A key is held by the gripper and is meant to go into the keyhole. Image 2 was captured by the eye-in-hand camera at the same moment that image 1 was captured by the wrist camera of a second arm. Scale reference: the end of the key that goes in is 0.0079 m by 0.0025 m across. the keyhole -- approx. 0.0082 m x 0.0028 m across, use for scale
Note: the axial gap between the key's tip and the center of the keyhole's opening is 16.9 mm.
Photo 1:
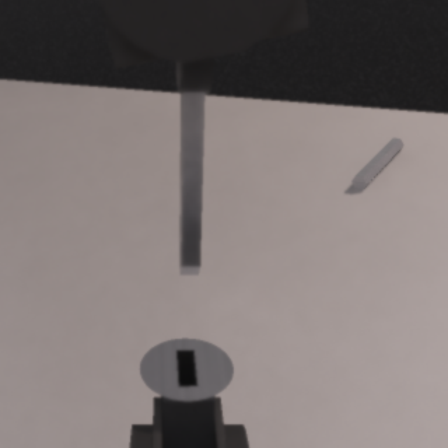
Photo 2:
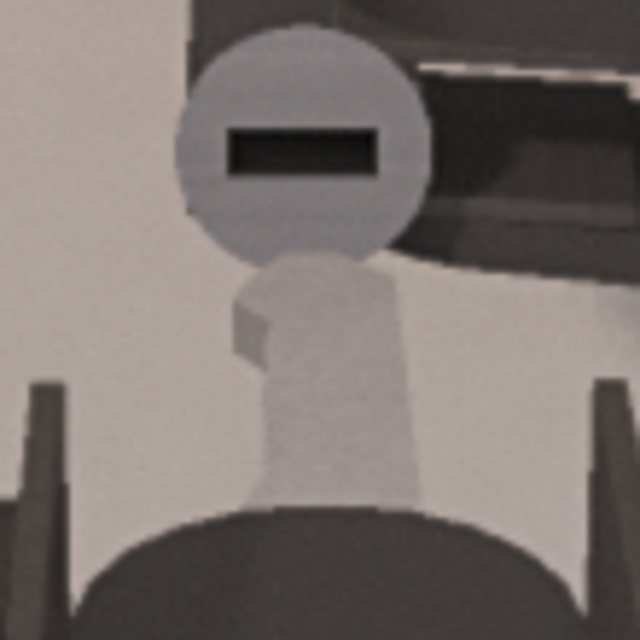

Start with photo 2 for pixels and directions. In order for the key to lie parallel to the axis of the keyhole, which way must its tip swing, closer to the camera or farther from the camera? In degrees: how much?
0°
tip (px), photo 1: (188, 270)
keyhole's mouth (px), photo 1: (186, 367)
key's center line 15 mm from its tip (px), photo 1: (190, 171)
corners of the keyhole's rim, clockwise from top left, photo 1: (176, 350), (194, 350), (197, 386), (178, 387)
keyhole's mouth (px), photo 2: (303, 151)
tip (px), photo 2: (310, 277)
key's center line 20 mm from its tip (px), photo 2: (319, 473)
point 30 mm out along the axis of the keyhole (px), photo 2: (316, 400)
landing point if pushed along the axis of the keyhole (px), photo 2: (303, 150)
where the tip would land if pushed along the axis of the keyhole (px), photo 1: (187, 367)
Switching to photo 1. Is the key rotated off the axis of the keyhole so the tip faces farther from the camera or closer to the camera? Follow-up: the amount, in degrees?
0°
